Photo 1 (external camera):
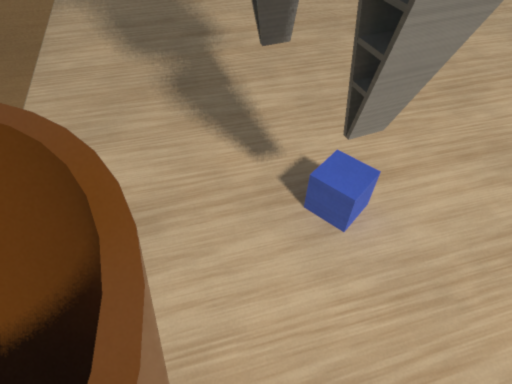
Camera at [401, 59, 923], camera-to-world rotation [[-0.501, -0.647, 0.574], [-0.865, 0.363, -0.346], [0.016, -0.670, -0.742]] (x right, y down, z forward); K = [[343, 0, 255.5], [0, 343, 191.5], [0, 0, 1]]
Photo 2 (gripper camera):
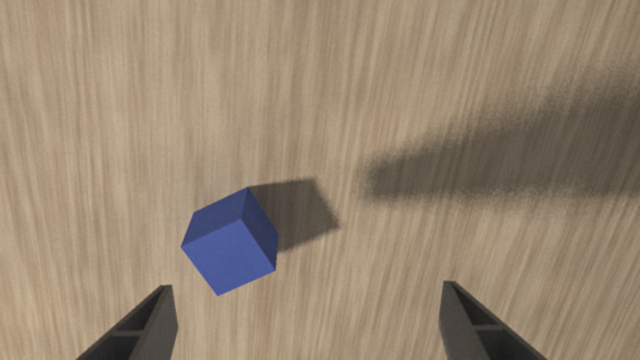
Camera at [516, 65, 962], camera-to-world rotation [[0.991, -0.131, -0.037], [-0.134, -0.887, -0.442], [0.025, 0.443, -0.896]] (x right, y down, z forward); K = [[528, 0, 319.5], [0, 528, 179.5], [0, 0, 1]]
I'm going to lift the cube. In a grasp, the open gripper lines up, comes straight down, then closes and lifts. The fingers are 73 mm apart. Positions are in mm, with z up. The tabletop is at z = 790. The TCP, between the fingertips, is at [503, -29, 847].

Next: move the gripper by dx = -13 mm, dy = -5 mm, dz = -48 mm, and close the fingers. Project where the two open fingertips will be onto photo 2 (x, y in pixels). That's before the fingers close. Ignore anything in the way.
[173, 234] and [375, 232]

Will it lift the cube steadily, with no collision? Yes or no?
Yes
